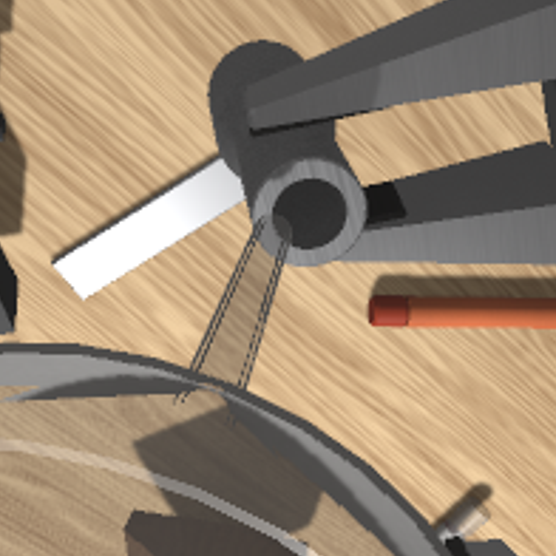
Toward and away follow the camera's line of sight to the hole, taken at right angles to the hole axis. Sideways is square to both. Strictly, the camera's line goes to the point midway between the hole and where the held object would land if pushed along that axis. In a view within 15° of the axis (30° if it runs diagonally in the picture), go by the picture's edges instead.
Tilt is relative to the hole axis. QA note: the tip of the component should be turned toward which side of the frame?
Left
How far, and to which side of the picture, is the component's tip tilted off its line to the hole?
15° to the right
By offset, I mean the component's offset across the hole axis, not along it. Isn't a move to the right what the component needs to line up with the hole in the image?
Yes
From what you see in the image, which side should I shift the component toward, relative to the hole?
The right
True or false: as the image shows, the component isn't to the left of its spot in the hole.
False
